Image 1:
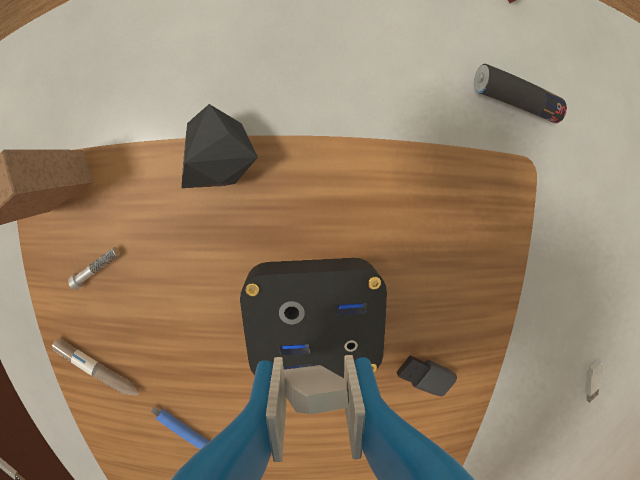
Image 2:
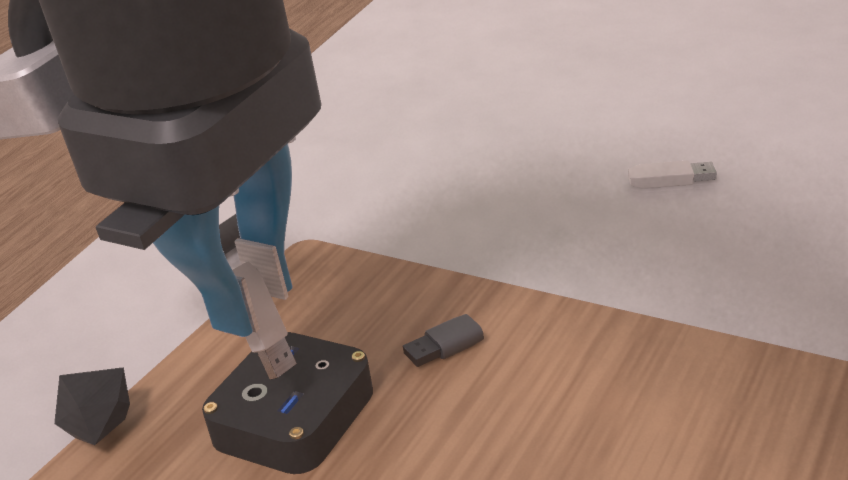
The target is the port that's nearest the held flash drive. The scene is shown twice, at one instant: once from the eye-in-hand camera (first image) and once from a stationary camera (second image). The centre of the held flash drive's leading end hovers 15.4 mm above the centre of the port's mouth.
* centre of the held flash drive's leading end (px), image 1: (295, 371)
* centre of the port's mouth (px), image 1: (294, 349)
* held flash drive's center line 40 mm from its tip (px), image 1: (323, 397)
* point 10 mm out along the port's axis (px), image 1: (294, 363)
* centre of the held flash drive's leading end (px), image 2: (283, 371)
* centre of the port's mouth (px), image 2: (290, 402)
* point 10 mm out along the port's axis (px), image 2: (286, 382)
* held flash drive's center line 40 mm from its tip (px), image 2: (240, 277)
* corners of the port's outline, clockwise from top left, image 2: (294, 390), (304, 393), (287, 414), (276, 411)
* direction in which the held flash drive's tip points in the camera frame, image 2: [0.39, 0.91, 0.15]
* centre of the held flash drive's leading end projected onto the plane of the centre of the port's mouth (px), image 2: (290, 402)
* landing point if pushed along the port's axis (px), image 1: (294, 349)

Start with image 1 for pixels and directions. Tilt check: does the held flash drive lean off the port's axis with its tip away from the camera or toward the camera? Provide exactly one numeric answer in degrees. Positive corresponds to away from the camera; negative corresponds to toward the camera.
26

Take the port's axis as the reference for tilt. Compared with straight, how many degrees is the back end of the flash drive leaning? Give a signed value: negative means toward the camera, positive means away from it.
-26°

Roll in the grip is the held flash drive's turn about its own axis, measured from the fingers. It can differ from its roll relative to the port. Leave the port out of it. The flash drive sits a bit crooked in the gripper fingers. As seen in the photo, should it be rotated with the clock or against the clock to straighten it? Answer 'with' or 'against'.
with

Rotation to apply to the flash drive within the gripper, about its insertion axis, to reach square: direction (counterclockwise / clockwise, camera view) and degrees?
clockwise, 4°

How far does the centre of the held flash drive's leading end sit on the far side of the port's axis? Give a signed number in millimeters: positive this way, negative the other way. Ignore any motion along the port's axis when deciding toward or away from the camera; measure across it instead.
0.0

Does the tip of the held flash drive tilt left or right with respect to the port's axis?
left

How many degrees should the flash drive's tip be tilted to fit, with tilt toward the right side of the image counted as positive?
10°

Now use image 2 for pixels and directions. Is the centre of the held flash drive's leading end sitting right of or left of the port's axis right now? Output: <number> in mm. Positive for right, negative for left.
0.0

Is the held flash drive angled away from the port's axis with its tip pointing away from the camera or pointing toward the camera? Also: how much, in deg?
toward, 26°

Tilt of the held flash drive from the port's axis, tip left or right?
right

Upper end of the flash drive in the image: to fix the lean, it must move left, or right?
right
